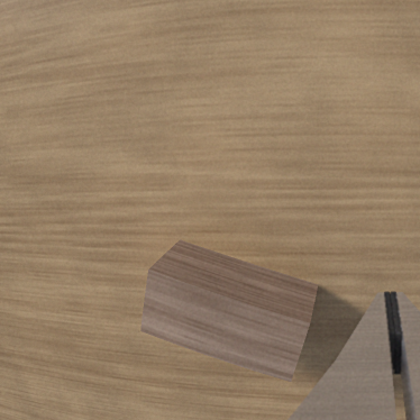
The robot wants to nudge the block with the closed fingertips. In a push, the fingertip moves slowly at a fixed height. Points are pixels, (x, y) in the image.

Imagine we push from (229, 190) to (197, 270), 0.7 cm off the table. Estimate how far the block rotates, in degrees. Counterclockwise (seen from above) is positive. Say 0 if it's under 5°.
25
